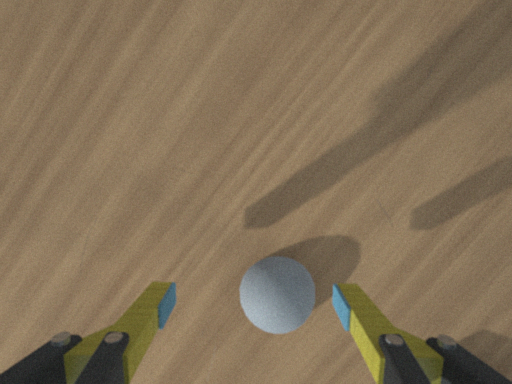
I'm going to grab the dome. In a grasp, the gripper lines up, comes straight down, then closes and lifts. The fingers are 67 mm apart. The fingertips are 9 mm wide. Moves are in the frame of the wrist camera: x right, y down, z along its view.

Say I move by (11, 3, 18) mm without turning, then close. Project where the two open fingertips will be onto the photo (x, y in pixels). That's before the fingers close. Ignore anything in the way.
(209, 285) and (344, 286)

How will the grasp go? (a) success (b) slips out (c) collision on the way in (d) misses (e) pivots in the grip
a

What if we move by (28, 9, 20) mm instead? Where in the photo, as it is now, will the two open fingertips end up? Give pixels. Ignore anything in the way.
(243, 296) and (377, 297)
